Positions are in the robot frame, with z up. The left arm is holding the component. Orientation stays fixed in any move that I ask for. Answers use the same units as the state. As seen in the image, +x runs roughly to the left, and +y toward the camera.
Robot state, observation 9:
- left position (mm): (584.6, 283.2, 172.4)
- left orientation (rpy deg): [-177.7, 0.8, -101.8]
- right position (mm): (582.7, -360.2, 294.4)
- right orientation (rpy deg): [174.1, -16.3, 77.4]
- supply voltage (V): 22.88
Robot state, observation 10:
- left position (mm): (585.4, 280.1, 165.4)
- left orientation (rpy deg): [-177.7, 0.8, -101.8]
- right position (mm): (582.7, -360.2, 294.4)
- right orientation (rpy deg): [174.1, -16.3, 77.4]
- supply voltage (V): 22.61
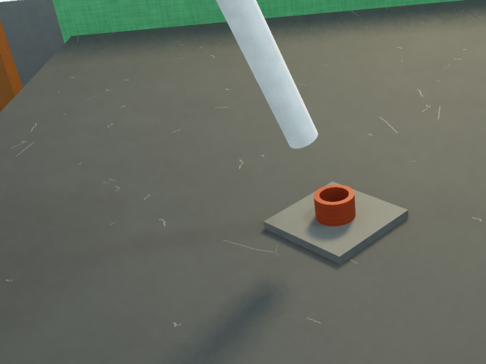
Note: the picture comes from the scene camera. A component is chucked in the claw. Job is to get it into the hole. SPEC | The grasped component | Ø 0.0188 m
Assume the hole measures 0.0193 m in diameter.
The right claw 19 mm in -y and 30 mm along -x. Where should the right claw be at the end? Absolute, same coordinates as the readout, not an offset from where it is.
(552.7, -379.2, 294.4)
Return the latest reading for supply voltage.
22.61 V
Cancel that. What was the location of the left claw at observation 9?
(584.6, 283.2, 172.4)
